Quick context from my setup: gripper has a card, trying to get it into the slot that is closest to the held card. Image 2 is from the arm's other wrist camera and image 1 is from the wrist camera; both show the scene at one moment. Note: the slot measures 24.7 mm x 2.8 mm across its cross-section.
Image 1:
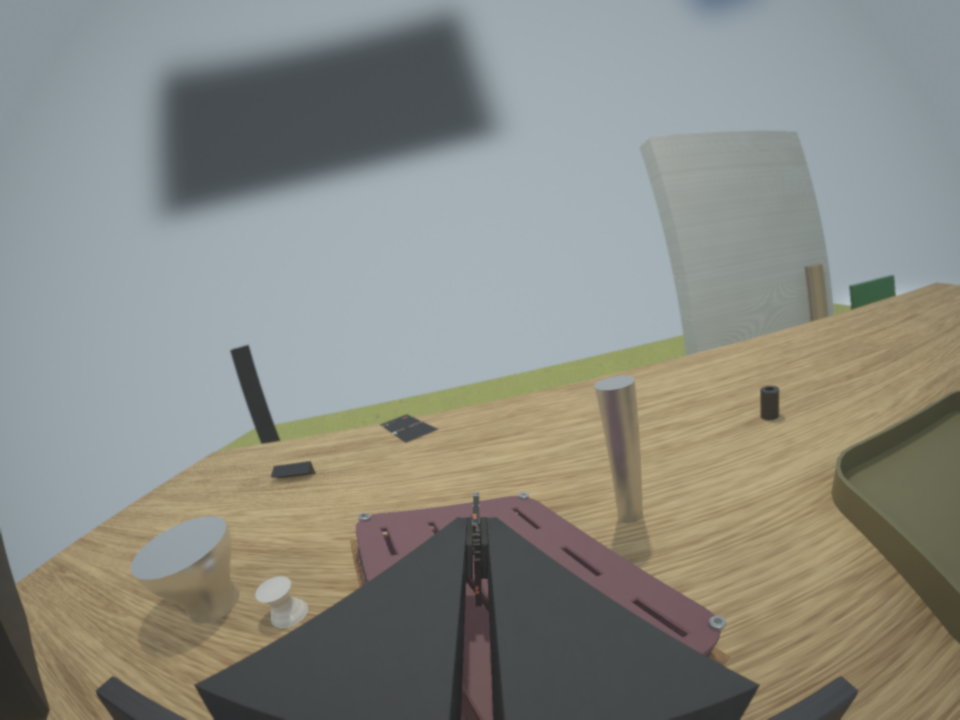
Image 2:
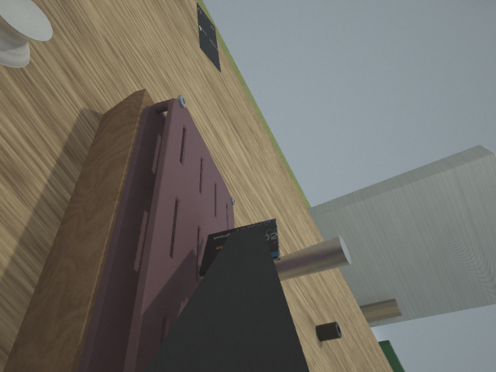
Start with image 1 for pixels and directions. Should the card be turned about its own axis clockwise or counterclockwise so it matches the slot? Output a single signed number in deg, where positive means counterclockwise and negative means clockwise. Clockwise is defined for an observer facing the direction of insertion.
23
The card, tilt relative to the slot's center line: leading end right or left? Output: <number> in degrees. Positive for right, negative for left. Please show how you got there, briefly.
Leading end at [478, 585]
30 mm back along its center line: [476, 511]
If it were straight, that would be at [481, 511]
The difference has a component of 5.1 px left
At about 3.16 px/mm, that's 5.1 / 3.16 = 1.6 mm
Its rear end leans asin(1.6 / 30) = 3° that way, so its leading end points right
Answer: 3
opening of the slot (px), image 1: [477, 589]
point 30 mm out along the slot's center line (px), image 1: [479, 517]
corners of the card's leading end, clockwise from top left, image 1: [475, 567], [481, 566], [482, 606], [475, 606]
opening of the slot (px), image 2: [198, 252]
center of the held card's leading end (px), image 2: [204, 254]
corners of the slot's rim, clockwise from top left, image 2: [198, 226], [200, 229], [198, 281], [196, 279]
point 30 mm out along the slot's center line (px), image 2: [267, 240]
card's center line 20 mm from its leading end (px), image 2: [249, 243]
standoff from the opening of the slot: 2.8 mm
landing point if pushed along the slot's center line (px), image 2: [198, 255]
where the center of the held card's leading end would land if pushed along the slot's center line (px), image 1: [478, 591]
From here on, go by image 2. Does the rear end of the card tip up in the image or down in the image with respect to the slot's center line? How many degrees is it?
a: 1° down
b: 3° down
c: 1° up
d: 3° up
d
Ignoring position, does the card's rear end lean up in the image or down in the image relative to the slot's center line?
up
